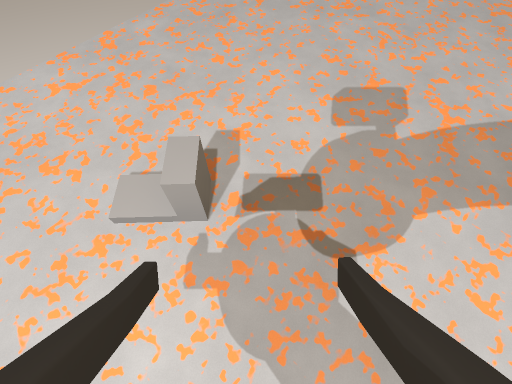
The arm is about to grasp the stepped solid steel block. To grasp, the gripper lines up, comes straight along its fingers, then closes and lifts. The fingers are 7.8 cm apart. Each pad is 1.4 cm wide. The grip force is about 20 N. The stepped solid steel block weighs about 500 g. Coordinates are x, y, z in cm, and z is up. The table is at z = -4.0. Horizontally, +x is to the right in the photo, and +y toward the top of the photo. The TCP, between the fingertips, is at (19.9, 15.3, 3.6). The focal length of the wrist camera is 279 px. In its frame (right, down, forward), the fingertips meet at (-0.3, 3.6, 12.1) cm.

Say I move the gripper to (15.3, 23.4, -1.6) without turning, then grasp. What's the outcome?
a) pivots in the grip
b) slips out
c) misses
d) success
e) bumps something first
d
